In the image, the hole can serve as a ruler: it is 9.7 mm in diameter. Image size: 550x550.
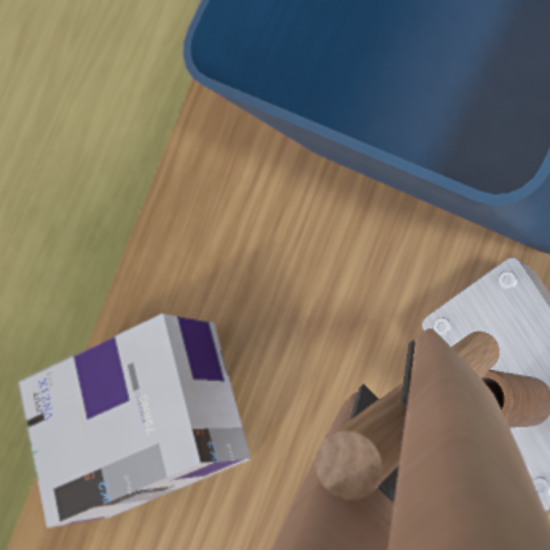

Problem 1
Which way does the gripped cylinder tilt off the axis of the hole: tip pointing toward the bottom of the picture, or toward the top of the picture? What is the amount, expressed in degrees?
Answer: 13.7° up
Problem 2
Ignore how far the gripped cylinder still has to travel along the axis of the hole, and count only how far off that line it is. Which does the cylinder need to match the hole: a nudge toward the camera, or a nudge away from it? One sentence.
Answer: It needs a nudge toward the camera.
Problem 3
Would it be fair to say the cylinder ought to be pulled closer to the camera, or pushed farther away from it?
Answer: pulled
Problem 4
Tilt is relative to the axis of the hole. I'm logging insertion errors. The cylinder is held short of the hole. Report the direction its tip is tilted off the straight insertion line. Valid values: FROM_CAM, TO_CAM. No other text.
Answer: FROM_CAM
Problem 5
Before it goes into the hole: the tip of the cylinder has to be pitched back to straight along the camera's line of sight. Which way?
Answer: Toward the lens
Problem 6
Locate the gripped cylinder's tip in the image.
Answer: [479, 351]
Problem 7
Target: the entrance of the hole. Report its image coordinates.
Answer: [483, 398]
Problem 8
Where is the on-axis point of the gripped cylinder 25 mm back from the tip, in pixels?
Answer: [452, 374]
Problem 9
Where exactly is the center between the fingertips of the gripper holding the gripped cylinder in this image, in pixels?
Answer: [411, 389]
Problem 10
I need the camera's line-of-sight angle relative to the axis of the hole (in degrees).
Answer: 17.0
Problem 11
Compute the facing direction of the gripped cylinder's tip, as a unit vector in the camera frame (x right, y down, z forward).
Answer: [0.24, -0.08, 0.97]
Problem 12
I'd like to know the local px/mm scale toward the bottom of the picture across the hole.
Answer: 4.5
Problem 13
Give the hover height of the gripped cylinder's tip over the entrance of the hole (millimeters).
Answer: 2.5
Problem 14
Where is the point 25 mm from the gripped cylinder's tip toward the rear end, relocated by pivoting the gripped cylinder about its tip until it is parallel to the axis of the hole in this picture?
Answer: [441, 342]
